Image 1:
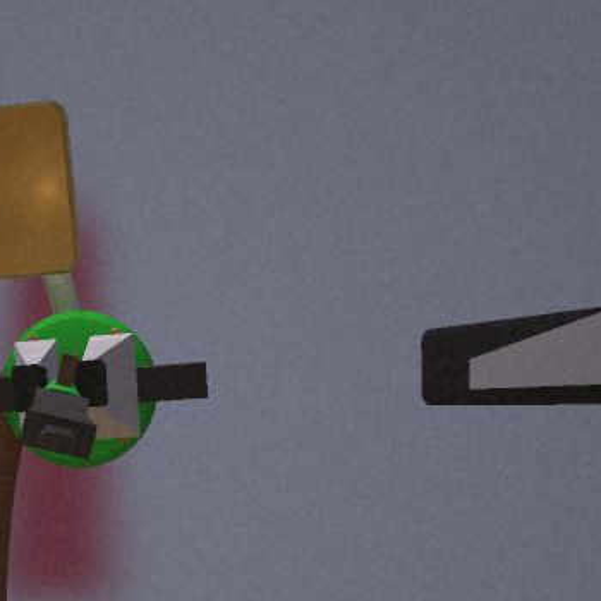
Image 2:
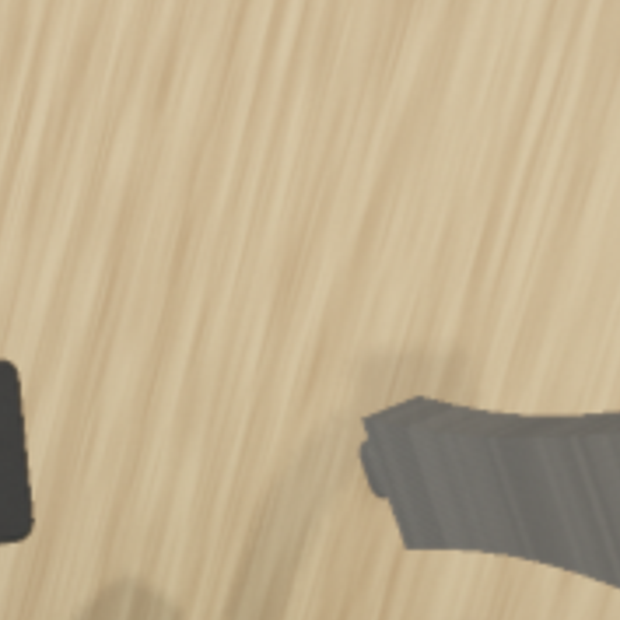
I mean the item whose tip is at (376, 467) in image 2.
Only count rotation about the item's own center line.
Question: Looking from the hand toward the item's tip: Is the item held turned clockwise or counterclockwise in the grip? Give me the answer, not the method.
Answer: Counterclockwise
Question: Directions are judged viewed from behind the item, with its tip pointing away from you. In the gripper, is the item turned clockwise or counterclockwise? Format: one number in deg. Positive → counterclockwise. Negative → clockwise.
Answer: 17.9
